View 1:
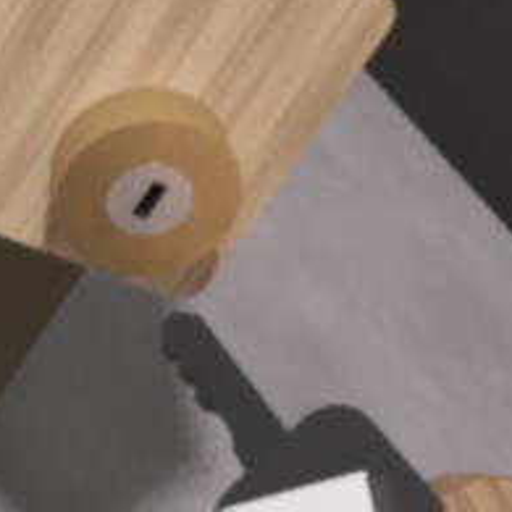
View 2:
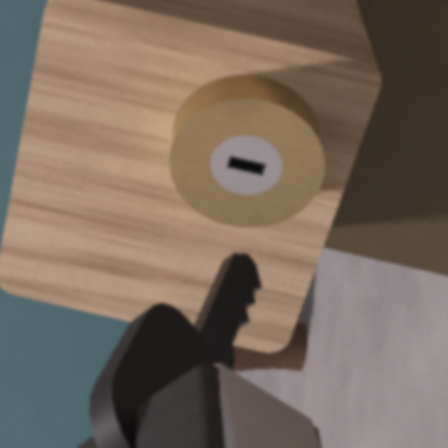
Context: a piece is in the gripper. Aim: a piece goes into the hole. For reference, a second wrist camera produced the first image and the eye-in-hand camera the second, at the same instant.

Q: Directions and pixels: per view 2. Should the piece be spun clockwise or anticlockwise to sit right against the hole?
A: anticlockwise
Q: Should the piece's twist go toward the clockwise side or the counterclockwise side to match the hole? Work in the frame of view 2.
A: counterclockwise
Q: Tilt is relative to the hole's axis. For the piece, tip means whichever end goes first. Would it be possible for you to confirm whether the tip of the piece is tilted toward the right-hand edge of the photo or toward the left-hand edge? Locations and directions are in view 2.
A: It is tilted toward the right-hand edge.
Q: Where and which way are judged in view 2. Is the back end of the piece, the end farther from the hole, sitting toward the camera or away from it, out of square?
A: Toward the camera
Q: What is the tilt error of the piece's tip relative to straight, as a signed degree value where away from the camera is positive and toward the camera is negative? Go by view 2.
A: +15°
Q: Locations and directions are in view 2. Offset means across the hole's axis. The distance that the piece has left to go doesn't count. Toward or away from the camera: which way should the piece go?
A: Toward the camera
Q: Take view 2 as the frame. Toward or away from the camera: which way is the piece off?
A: Away from the camera
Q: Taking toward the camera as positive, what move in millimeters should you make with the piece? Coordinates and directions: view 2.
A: 0.6 mm
